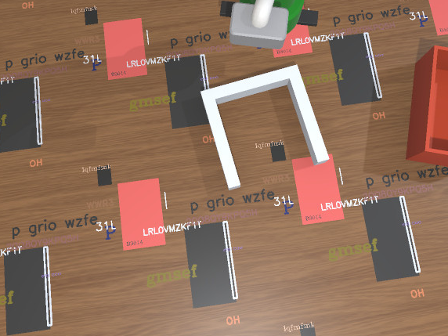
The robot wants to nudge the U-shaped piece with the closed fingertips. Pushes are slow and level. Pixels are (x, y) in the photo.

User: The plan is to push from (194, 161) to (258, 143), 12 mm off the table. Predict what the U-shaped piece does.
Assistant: It slides, and turns counterclockwise by about 20° (seen from above).
